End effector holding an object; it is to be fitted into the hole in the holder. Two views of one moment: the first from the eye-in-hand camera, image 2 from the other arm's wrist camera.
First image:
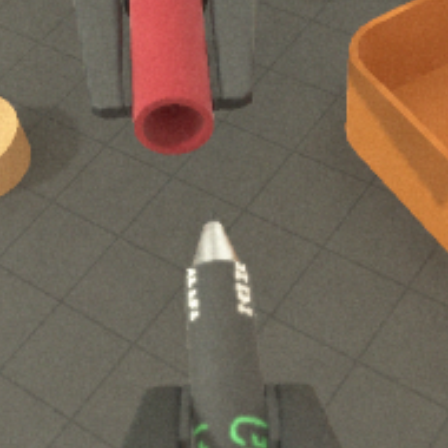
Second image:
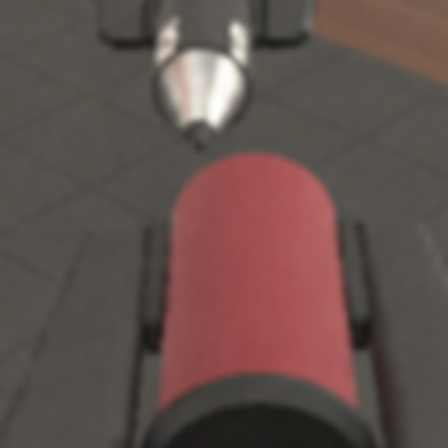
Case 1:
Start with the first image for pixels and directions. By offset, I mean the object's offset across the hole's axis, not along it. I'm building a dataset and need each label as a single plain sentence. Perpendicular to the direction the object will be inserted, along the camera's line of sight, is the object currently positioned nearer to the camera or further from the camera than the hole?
It is positioned further from the camera.
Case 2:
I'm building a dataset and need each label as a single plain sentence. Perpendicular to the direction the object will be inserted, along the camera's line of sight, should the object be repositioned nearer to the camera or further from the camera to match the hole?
It should be repositioned nearer to the camera.
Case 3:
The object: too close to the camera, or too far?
Too far
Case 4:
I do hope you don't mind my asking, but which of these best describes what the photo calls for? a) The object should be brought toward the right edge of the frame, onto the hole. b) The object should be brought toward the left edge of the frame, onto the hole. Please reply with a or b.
b
